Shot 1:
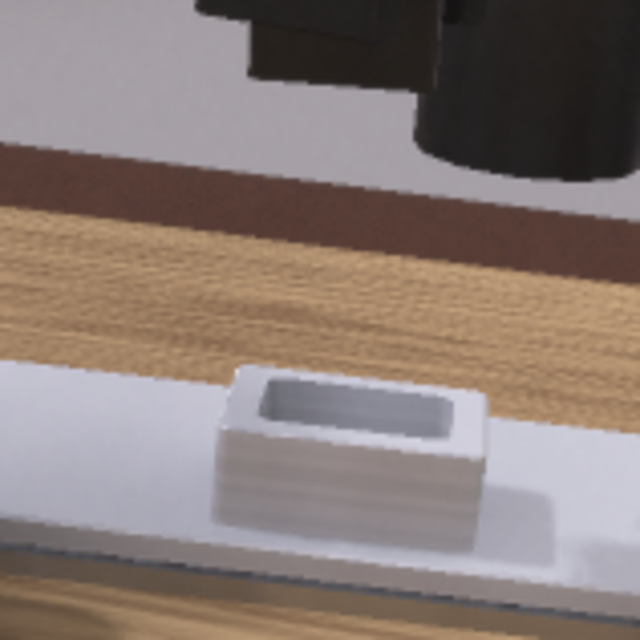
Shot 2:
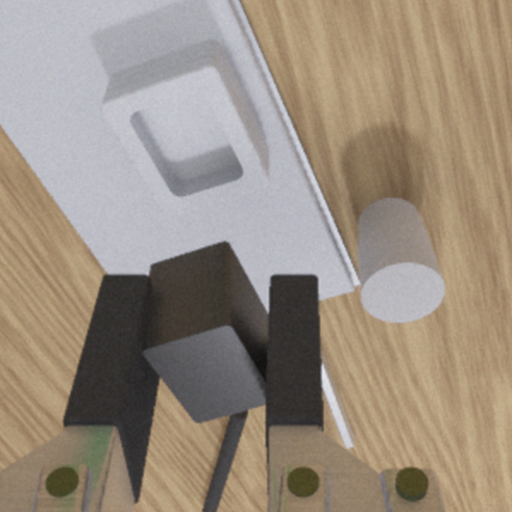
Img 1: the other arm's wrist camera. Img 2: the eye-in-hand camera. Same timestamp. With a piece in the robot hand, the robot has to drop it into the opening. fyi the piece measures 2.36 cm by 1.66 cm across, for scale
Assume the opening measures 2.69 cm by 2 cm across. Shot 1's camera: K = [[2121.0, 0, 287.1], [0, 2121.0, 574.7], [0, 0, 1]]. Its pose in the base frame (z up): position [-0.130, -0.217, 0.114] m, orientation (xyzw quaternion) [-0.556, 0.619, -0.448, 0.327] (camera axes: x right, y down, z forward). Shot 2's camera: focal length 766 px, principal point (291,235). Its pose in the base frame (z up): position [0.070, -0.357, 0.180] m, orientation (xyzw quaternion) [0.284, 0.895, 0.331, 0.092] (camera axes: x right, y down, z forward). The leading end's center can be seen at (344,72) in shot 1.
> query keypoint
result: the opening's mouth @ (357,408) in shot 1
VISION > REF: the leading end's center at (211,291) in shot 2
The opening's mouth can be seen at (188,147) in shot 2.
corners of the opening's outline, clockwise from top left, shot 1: (269,376), (454,397), (452,442), (255,418)
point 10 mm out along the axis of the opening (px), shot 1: (365,339)
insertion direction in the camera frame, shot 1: [-0.09, 0.92, 0.38]
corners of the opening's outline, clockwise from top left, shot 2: (125,115), (202,88), (246,176), (175,199)
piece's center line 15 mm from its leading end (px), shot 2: (211,348)
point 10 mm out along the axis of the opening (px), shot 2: (184,170)
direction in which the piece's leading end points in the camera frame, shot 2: [-0.08, -0.65, 0.75]
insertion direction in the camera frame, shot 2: [-0.02, -0.64, 0.76]
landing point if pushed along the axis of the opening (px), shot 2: (222,159)
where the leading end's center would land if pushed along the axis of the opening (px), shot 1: (309,416)
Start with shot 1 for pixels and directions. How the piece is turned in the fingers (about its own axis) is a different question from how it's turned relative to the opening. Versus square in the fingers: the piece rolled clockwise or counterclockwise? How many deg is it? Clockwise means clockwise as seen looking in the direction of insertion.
19.1 degrees counterclockwise
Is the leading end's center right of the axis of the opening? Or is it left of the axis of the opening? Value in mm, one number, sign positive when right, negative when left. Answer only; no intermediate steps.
-6.6
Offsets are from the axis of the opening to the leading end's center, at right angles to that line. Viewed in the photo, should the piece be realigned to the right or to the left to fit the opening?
Right
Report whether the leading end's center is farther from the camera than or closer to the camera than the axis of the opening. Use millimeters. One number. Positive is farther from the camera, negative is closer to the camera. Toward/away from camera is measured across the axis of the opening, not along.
-6.0
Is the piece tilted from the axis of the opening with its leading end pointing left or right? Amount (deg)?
2.0 degrees right
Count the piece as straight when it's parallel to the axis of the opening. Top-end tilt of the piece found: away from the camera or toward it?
The top end is tilted 2.8° toward the camera.
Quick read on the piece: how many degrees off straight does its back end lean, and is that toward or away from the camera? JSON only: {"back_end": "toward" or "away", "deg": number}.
{"back_end": "toward", "deg": 2.8}
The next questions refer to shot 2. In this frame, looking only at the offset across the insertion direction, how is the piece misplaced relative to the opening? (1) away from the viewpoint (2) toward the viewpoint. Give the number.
1
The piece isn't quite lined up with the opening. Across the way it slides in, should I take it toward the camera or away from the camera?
toward
